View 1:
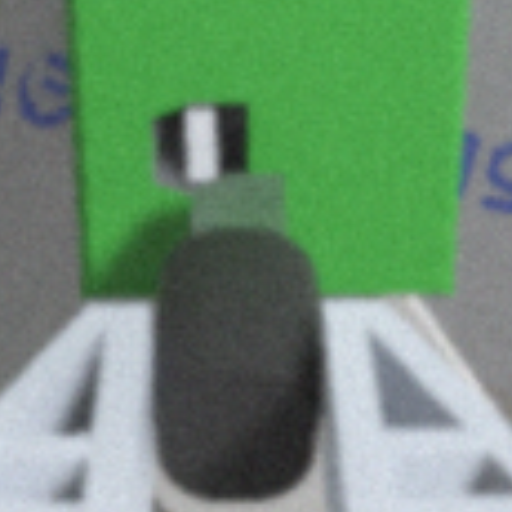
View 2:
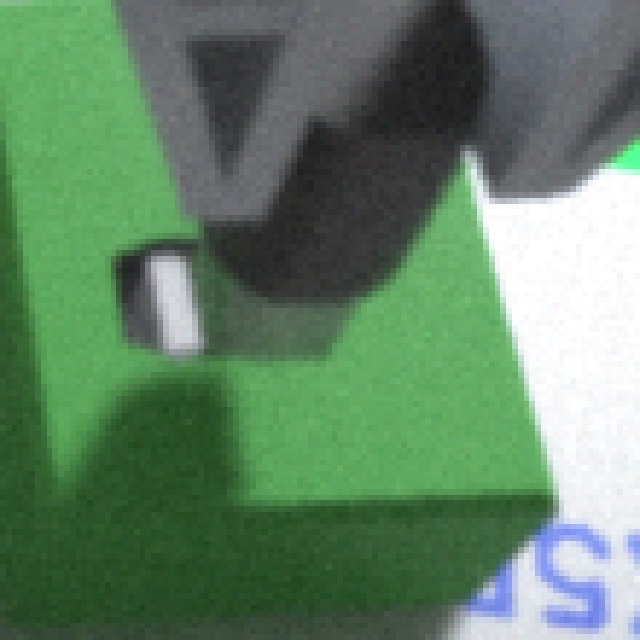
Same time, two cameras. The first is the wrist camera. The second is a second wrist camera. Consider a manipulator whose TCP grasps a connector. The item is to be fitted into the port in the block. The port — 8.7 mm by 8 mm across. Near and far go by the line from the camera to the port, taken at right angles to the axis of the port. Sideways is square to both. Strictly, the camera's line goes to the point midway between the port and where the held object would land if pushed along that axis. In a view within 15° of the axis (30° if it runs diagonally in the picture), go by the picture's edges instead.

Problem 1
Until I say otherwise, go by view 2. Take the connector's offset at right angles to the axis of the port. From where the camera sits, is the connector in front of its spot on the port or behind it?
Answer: in front
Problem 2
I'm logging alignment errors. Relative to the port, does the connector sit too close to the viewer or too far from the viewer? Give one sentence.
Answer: It sits too close to the viewer.
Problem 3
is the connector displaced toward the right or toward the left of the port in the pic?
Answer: toward the right
